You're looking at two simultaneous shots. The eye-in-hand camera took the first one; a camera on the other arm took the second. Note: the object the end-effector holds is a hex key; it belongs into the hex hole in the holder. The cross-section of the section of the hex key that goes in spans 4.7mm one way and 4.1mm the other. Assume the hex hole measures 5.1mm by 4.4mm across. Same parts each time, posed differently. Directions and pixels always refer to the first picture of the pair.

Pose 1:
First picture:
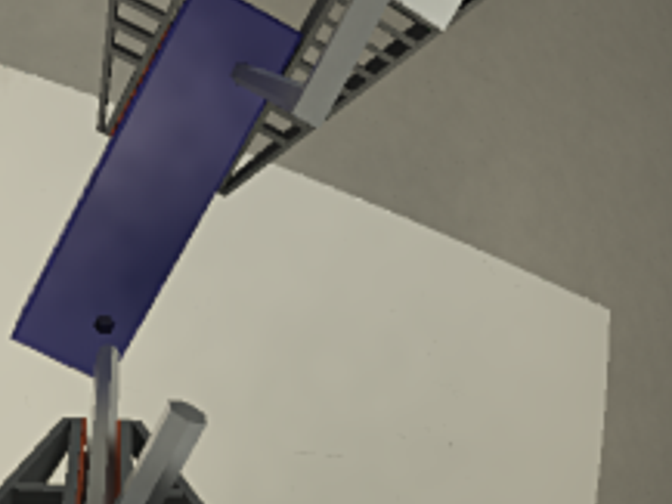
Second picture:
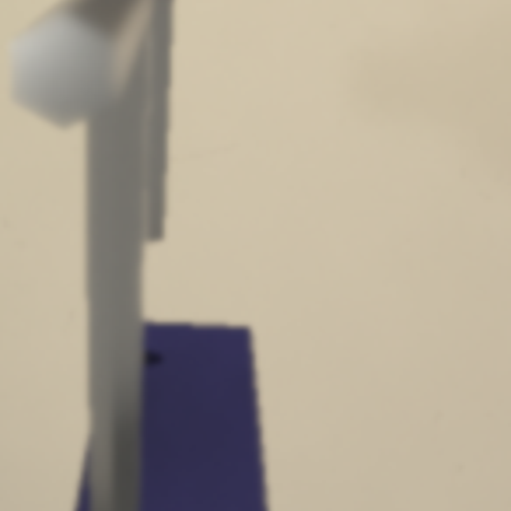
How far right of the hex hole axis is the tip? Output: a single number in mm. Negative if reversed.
1.3
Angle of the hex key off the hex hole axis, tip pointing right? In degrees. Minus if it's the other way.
0
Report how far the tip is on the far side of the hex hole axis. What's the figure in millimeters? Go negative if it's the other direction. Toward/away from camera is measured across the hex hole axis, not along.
-2.8

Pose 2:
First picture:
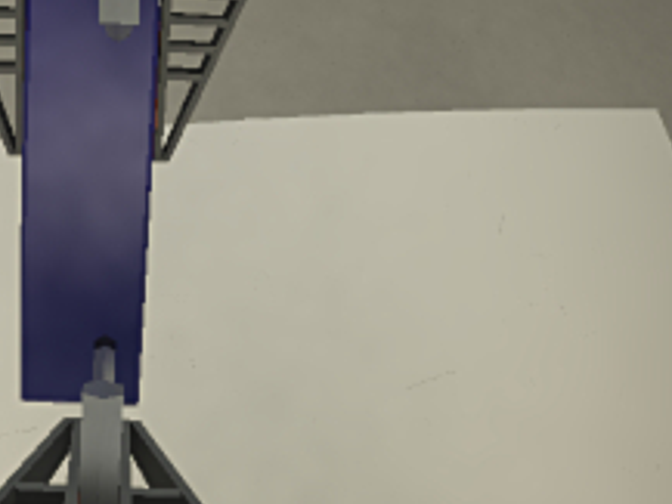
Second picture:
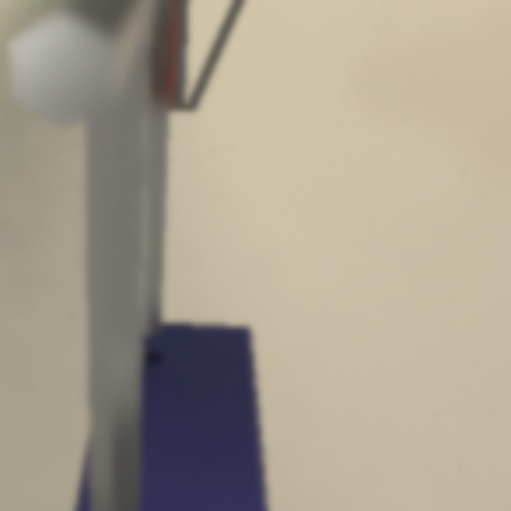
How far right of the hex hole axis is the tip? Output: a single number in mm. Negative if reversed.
0.0
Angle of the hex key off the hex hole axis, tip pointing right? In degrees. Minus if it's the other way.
0
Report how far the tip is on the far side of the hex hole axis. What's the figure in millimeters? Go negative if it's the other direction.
0.0

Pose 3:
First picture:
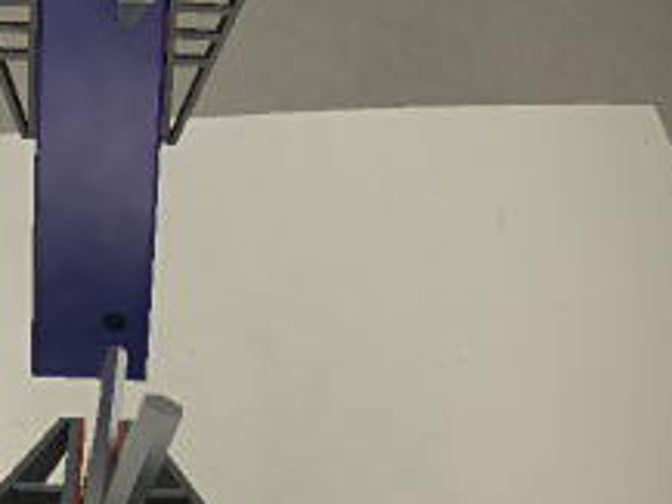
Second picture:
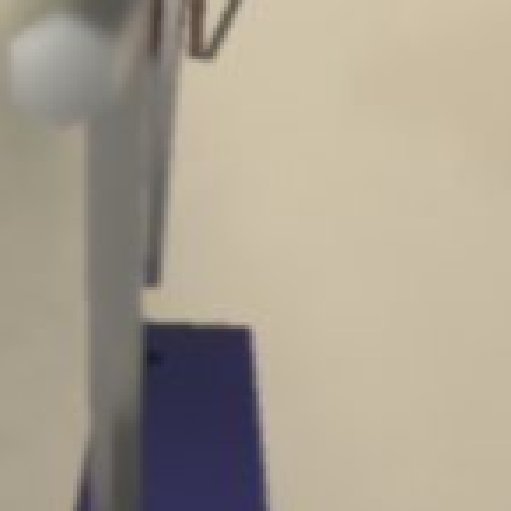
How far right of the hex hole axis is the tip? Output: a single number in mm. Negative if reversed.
0.3
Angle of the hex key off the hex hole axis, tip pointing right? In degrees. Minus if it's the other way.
2
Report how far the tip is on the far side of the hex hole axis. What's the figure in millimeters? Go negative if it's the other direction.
2.6

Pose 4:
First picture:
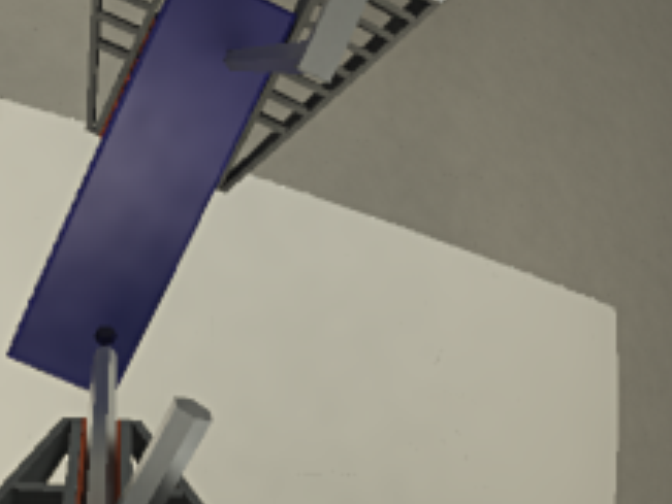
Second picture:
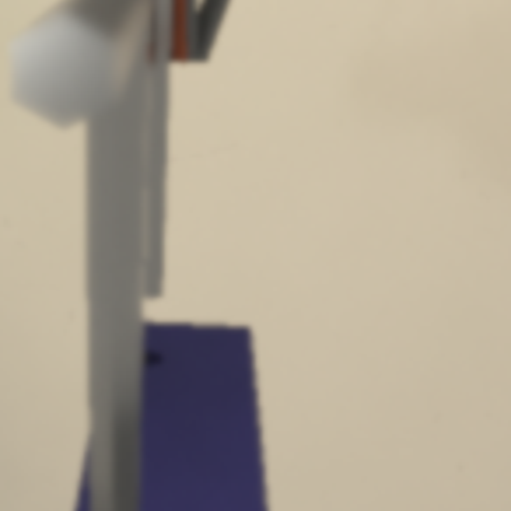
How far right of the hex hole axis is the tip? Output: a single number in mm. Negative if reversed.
0.0
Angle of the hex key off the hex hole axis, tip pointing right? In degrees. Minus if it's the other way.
0
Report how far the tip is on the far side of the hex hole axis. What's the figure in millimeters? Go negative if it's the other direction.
0.0

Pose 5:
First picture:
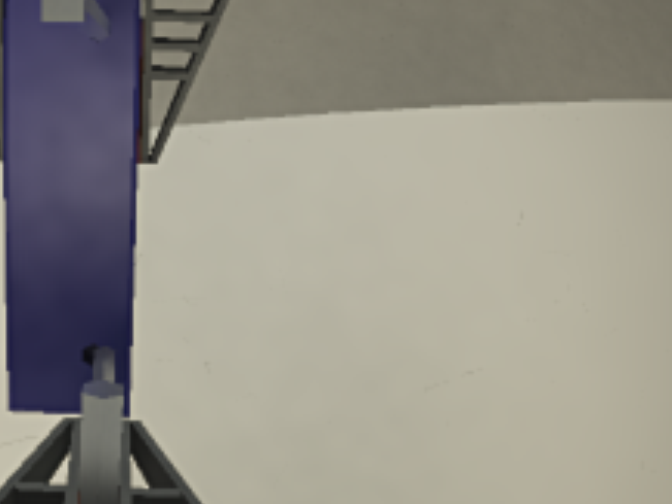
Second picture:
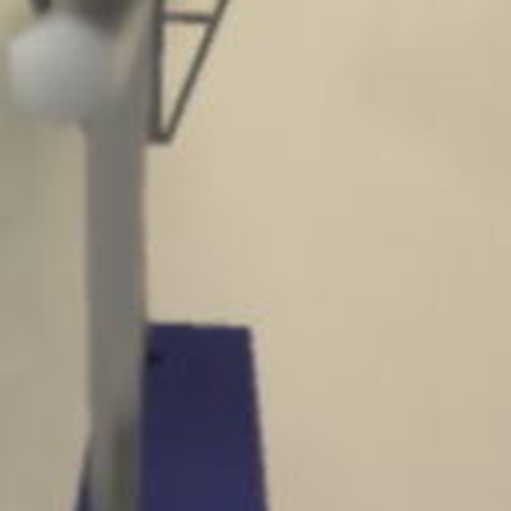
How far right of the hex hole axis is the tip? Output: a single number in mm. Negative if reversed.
2.1
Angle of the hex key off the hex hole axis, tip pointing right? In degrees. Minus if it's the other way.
-2
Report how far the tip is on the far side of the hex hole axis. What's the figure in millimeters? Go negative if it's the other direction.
-0.3

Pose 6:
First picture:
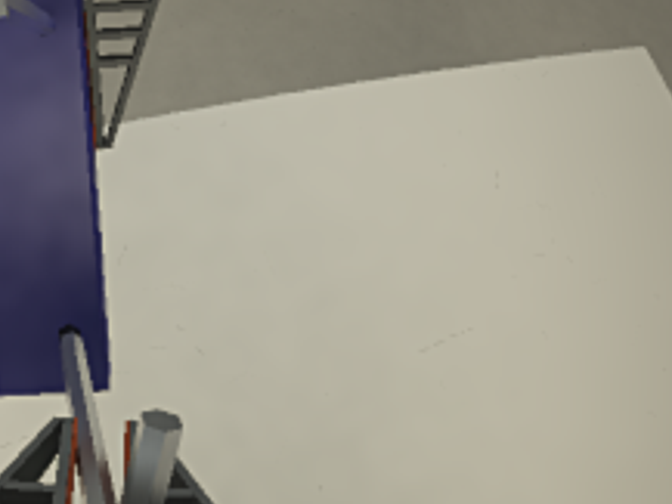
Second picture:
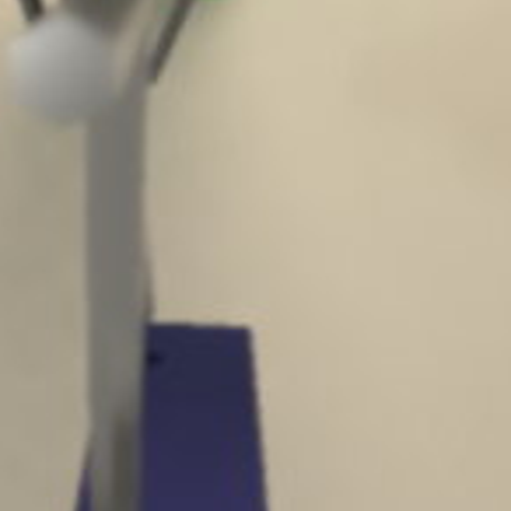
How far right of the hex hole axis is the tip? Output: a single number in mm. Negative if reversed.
0.4
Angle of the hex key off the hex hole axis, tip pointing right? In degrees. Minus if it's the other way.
-8
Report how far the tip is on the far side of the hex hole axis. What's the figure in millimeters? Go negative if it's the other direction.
-1.9
